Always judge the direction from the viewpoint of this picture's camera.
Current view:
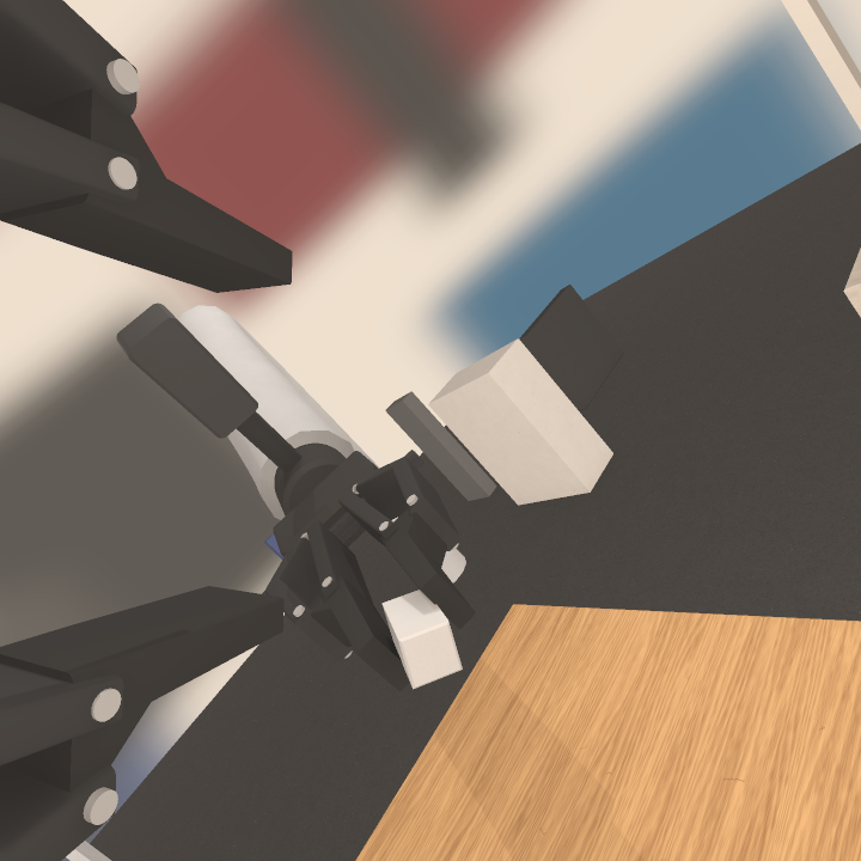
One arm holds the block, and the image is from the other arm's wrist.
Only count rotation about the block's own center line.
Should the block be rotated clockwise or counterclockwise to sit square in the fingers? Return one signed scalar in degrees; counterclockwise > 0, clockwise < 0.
27

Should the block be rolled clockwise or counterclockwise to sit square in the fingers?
counterclockwise
